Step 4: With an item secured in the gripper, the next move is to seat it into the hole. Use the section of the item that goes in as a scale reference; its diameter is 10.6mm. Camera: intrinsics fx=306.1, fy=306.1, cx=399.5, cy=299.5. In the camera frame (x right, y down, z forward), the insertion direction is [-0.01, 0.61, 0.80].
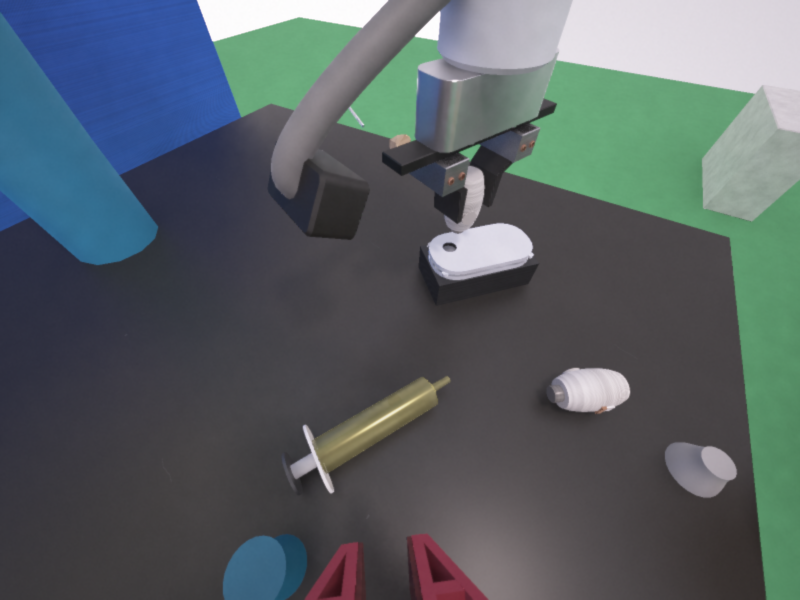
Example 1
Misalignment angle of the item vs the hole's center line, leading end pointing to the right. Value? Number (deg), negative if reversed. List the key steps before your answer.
Leading end at [457, 229]
30 mm back along its center line: [464, 194]
If it were straight, that would be at [464, 194]
The difference has a component of 0.0 px to the right
At about 1.49 px/mm, that's 0.0 / 1.49 = 0.0 mm
Its upper end leans asin(0.0 / 30) = 0° that way
=> 0
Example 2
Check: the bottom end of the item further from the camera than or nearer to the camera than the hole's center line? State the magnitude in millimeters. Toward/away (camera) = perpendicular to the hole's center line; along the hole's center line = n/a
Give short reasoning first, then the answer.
Leading end at [457, 229], hole at [449, 247]
Gap along the axis ≈ 15.6 mm
Pushed straight in, it lands at [454, 244]
Its miss has a component of 3.0 px further from the camera
Scale that way ≈ 0.86 px/mm
Offset = 3.0 / 0.86 = 3.5 mm
=> 3.5 mm further
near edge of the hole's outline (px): [448, 252]
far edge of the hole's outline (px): [450, 242]
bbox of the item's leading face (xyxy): [450, 225, 463, 233]
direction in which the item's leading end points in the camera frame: [-0.01, 0.61, 0.80]
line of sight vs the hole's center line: 48°
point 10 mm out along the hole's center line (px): [451, 237]
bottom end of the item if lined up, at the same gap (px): [452, 231]
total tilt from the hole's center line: 0°
